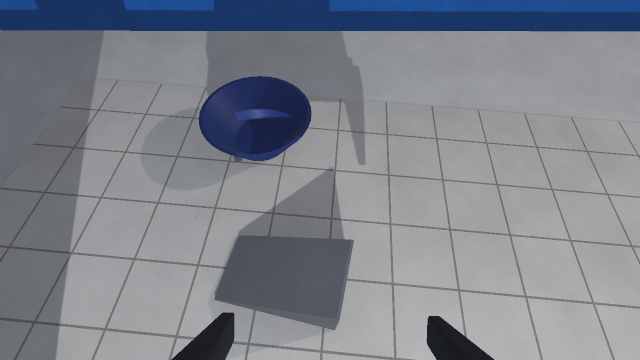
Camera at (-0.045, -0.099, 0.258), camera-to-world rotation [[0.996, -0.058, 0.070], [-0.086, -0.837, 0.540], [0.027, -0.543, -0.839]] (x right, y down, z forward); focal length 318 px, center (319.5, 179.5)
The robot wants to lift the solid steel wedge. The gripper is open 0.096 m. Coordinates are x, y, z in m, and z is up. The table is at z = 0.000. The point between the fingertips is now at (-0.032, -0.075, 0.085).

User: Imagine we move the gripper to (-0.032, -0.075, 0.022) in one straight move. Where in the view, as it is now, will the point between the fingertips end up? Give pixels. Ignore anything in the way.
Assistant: (325, 342)

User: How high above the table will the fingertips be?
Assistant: 0.022 m

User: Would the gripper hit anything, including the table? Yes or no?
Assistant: No
